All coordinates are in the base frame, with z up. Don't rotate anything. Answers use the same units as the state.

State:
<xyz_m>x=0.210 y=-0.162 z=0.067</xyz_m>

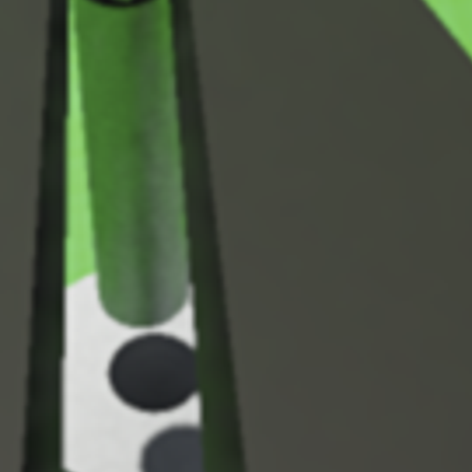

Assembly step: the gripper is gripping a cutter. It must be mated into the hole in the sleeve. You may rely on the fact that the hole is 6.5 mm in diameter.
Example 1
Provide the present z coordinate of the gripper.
0.067
